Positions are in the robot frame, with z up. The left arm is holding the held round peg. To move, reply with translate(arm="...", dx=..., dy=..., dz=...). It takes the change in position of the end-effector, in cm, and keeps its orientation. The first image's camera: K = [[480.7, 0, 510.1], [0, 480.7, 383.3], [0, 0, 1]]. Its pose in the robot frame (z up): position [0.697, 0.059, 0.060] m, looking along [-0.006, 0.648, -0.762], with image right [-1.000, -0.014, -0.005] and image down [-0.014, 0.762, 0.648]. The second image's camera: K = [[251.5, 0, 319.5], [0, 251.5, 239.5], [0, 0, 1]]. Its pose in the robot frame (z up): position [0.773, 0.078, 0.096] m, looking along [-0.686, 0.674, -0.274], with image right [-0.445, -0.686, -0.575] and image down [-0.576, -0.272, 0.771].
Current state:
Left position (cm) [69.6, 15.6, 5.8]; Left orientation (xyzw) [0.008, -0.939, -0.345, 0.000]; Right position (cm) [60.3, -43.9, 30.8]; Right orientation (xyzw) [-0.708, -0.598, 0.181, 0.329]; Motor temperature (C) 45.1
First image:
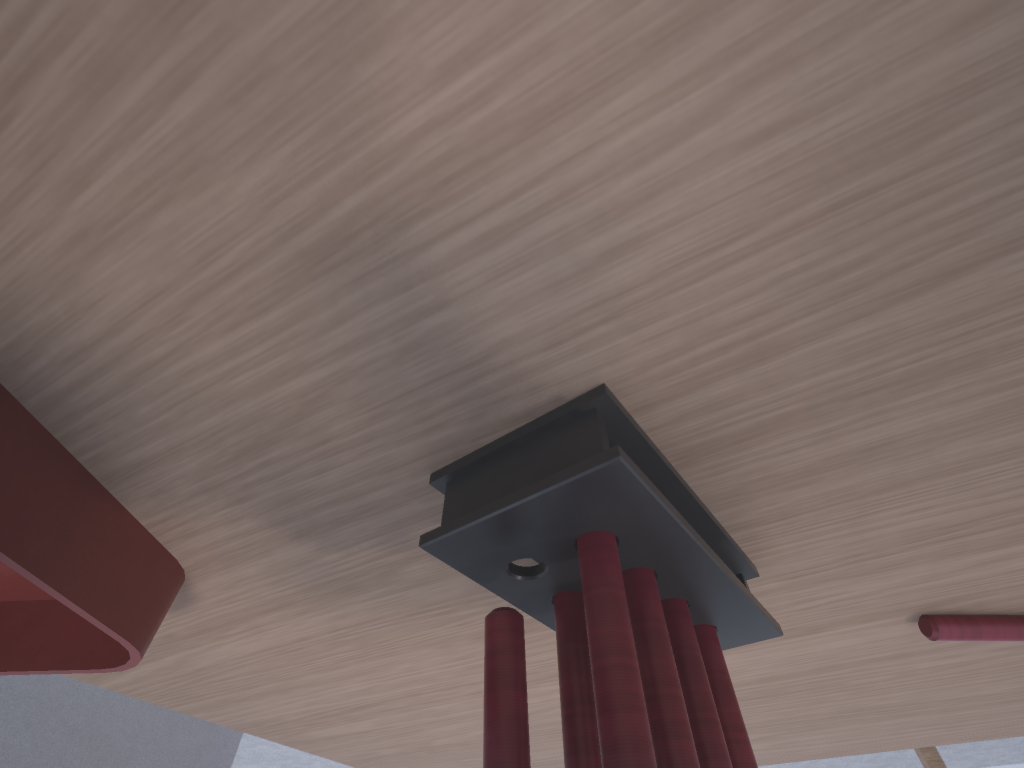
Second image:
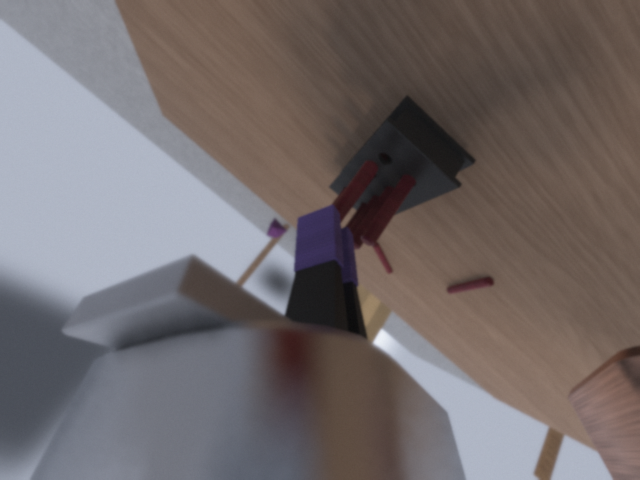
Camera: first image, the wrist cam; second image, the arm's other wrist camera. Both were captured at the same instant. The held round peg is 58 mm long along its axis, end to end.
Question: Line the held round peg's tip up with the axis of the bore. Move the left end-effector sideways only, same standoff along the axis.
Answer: translate(arm="left", dx=-0.5, dy=0.0, dz=0.0)
